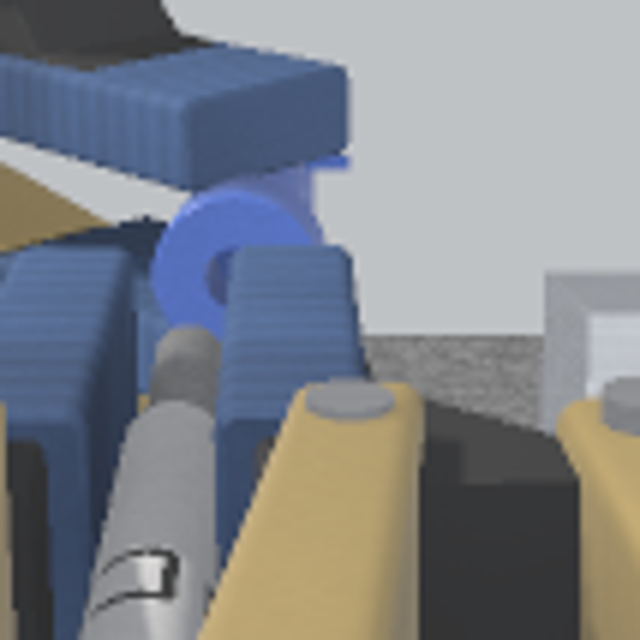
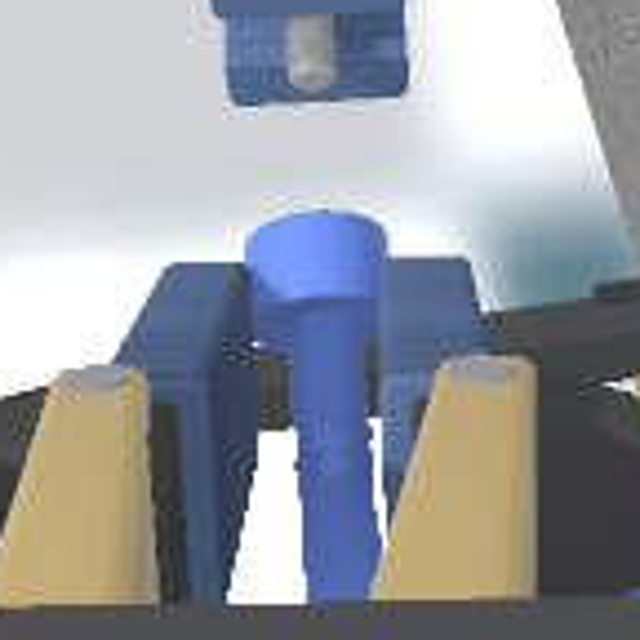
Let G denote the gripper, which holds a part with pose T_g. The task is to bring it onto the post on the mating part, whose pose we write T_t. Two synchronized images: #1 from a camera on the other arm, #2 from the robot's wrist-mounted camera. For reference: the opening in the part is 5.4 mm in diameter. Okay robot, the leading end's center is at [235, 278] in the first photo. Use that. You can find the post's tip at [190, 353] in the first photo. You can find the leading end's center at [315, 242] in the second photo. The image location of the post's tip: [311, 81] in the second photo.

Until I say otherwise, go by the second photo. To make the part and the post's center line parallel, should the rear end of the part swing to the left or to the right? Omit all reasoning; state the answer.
Left
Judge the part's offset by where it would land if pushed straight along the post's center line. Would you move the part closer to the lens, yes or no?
Yes
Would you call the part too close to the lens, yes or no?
No
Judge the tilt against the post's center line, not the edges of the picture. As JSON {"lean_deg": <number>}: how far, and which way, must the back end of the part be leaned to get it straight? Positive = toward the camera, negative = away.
{"lean_deg": 4}
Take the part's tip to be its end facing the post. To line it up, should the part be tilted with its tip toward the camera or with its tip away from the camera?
Tilt it 4° with its tip away from the camera.
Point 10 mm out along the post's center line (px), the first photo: [197, 310]
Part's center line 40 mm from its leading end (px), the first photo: [275, 183]
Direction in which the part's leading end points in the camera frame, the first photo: [-0.11, 0.14, -0.98]
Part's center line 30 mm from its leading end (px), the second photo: [341, 545]
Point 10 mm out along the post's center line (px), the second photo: [313, 159]
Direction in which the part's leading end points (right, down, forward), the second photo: [-0.08, -0.86, 0.50]
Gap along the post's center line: 18 mm
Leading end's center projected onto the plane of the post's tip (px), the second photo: [312, 98]
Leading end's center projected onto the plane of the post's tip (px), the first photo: [229, 351]
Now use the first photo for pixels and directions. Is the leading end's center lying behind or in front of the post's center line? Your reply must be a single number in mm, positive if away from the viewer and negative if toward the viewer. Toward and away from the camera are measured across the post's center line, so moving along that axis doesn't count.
-1
